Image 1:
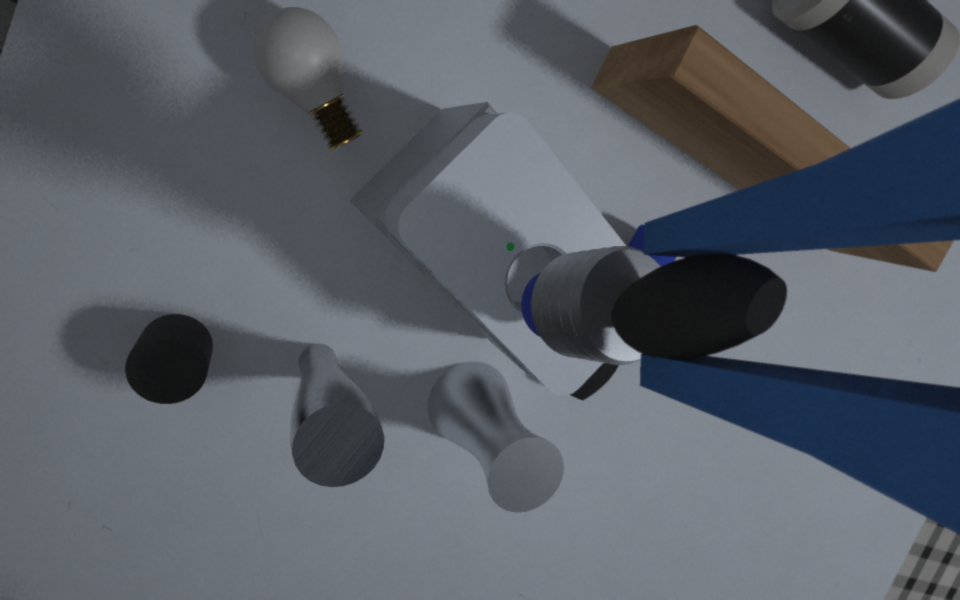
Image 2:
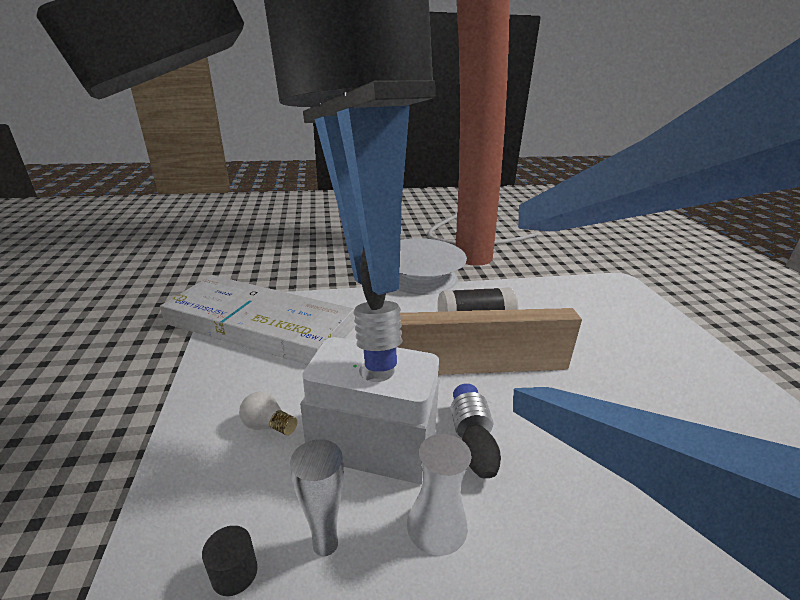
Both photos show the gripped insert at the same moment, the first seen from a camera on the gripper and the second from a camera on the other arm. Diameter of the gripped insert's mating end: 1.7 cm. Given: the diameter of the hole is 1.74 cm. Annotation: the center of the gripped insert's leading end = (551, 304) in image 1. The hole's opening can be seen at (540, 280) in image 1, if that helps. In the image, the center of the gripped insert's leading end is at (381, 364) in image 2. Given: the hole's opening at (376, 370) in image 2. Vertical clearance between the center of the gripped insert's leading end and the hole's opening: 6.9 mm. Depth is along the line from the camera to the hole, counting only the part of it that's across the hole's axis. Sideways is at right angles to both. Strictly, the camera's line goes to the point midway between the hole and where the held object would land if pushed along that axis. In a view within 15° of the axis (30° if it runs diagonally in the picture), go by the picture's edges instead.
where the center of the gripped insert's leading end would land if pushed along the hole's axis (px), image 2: (381, 375)
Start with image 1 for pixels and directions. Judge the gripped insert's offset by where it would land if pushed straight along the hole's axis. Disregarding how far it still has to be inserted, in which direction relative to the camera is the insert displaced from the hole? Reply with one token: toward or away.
away
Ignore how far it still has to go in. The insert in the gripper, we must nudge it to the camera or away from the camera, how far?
To the camera, 2 mm.
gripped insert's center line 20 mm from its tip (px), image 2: (378, 328)
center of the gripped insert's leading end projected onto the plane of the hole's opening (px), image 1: (539, 298)
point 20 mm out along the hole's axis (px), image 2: (376, 339)
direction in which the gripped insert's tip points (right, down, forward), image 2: [0.06, 0.95, 0.30]
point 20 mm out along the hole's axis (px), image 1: (577, 299)
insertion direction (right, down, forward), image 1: [-0.32, -0.24, 0.92]
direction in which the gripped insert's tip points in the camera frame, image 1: [-0.37, 0.00, 0.93]
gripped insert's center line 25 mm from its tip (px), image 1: (609, 305)
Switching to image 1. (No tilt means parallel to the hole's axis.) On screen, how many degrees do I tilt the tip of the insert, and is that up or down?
14°, up
